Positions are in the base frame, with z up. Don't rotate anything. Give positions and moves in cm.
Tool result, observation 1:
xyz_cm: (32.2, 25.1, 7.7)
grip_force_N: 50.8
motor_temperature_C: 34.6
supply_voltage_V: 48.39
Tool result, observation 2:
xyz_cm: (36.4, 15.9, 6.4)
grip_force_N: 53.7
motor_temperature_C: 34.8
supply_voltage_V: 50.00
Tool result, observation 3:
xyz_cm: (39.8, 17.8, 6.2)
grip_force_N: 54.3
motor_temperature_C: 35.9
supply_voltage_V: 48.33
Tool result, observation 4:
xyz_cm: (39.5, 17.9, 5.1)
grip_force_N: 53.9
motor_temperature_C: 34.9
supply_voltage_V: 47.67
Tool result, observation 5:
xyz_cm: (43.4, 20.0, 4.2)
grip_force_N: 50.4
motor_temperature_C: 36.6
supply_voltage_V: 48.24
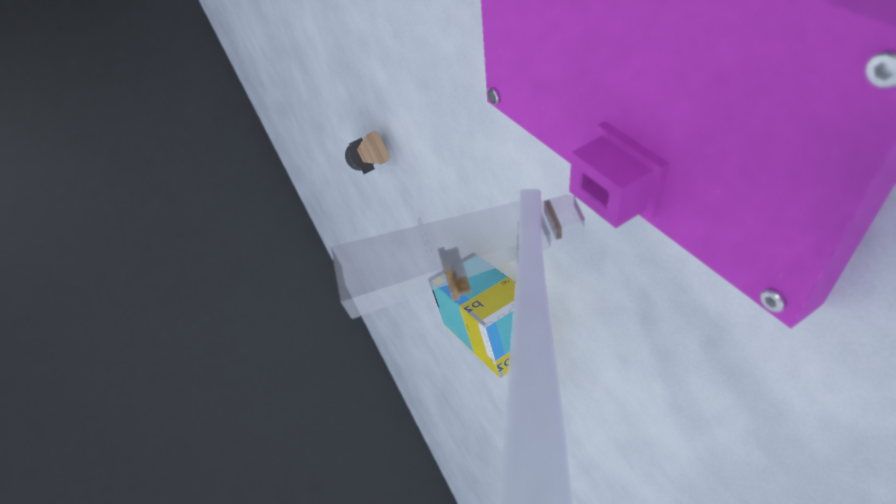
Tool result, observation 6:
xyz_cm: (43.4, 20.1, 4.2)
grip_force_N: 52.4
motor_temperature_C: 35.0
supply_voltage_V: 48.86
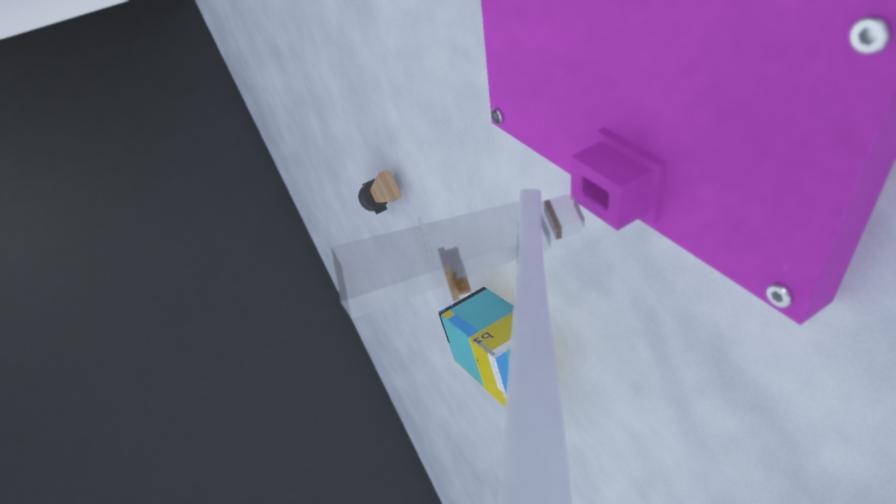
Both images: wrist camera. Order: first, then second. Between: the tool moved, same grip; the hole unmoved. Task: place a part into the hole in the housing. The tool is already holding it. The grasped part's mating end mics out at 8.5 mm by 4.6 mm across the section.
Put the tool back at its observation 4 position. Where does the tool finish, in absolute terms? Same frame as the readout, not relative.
(39.5, 17.9, 5.1)
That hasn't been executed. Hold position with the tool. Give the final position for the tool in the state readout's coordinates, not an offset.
(43.4, 20.1, 4.2)
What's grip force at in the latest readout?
52.4 N
